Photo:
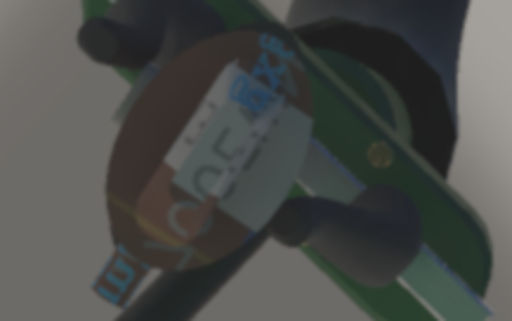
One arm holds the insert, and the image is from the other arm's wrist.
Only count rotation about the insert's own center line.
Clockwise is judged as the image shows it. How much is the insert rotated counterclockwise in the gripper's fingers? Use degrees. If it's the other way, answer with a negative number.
10
